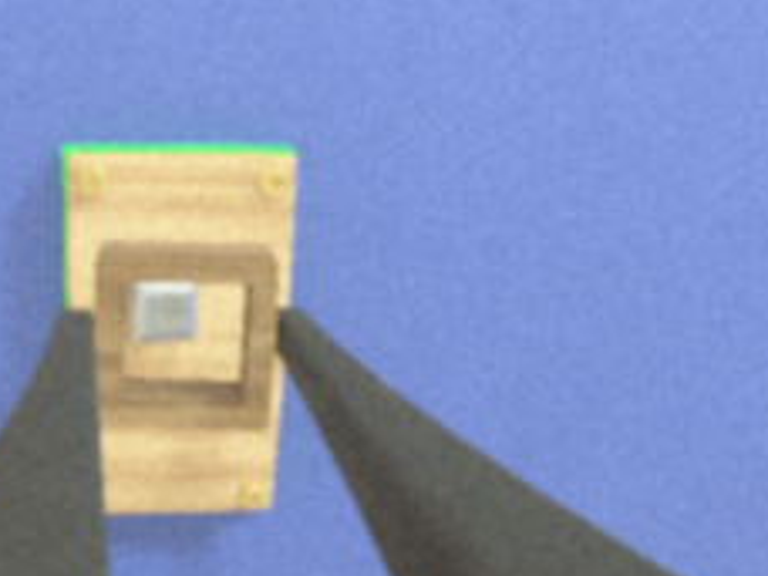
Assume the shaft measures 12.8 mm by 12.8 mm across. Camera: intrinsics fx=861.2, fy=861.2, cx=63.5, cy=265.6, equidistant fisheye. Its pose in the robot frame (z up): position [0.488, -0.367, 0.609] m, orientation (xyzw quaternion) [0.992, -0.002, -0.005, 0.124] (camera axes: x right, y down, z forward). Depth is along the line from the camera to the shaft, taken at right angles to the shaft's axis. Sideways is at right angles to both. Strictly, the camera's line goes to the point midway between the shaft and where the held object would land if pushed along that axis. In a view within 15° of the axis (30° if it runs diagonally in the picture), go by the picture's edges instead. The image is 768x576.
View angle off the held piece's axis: 18°
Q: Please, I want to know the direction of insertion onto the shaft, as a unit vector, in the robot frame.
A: [0.00, 0.00, -1.00]
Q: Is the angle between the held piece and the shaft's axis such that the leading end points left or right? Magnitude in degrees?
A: Right, 5°
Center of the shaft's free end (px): [167, 314]
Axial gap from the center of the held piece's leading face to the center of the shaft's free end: 26.4 mm
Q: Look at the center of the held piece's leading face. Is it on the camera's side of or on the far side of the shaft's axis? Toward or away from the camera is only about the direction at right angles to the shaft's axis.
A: Camera's side
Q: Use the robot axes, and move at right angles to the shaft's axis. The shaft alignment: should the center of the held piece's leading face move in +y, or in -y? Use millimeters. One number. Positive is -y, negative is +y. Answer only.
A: 6.7
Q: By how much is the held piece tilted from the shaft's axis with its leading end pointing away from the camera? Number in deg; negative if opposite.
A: 2
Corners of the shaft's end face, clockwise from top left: [146, 293], [189, 293], [187, 334], [145, 335]
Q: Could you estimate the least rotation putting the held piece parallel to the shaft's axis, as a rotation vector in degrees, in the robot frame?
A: [0, 6, 0]
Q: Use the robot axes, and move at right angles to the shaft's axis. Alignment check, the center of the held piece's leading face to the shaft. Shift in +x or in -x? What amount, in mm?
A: +x, 0.2 mm
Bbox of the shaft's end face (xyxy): [145, 293, 189, 335]
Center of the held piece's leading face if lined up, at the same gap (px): [183, 359]
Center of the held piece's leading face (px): [183, 323]
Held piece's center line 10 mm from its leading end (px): [184, 342]
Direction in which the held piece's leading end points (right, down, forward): [0.11, -0.24, 0.96]
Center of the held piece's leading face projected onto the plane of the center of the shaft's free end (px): [167, 282]
